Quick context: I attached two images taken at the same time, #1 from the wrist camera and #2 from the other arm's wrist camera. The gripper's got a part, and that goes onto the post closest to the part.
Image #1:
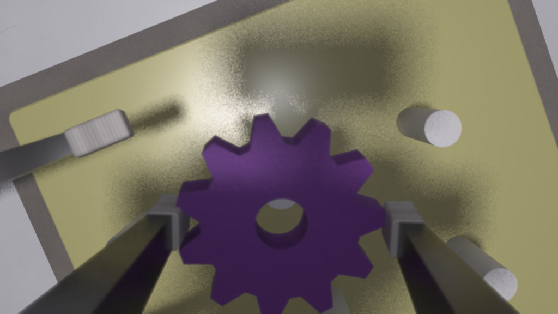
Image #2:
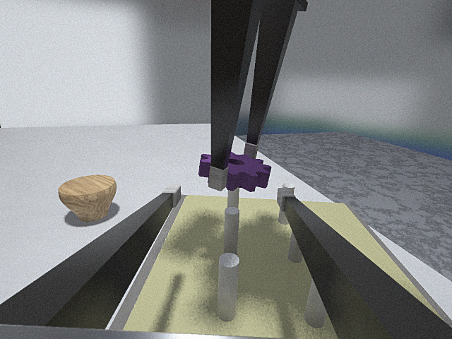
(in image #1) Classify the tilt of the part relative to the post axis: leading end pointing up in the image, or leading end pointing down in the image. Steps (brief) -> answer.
Leading end at (278, 210)
10 mm back along its center line: (281, 222)
If it were straight, that would be at (278, 218)
The difference has a component of 4.0 px down in the image
At about 3.84 px/mm, that's 4.0 / 3.84 = 1.0 mm
Its tail end leans asin(1.0 / 10) = 6° that way, so its leading end points up in the image
Answer: Up
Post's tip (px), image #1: (281, 191)
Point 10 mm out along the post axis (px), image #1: (281, 196)
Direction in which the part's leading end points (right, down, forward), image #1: [-0.07, -0.21, 0.98]
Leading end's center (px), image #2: (233, 176)
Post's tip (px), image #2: (232, 210)
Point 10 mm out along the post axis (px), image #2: (232, 199)
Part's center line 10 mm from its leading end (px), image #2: (235, 163)
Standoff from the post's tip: 30.7 mm
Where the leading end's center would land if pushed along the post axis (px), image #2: (231, 211)
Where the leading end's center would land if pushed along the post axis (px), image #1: (278, 191)
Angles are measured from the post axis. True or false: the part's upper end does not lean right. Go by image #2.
false
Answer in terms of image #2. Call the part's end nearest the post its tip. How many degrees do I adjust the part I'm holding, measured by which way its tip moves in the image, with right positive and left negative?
7°
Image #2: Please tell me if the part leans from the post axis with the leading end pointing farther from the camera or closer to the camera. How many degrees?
1° closer
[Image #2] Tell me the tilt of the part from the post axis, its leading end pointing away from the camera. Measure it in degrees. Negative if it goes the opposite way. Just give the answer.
-1
